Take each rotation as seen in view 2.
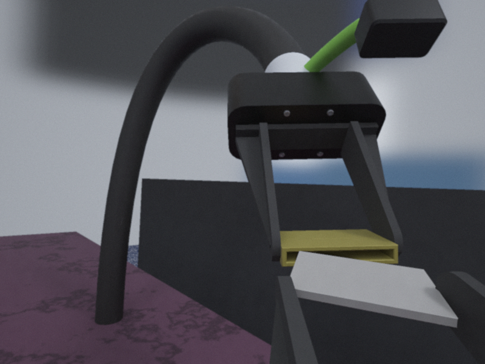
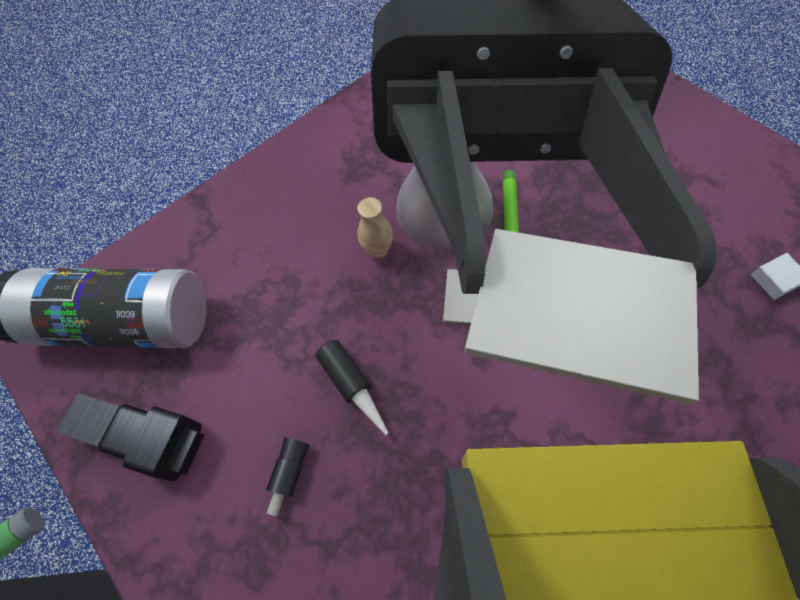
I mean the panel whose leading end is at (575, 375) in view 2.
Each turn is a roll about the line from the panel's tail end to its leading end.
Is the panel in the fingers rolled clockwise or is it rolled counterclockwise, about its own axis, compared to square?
counterclockwise
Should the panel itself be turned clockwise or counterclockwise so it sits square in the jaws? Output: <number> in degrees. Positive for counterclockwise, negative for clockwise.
-4
